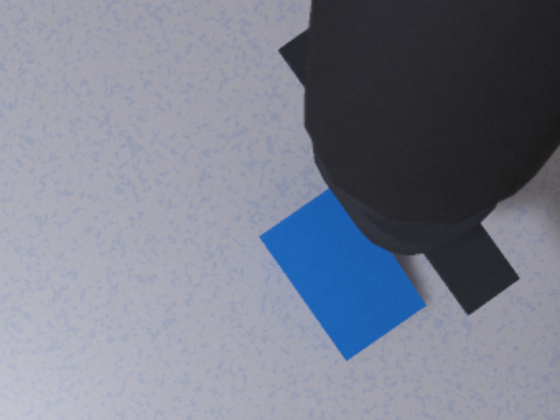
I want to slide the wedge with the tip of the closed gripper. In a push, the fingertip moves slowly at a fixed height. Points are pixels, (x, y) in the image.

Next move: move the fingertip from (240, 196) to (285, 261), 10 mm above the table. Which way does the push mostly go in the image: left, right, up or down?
down

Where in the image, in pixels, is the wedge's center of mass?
(333, 256)

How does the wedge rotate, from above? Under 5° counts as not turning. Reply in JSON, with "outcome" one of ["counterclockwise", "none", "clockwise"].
{"outcome": "counterclockwise"}
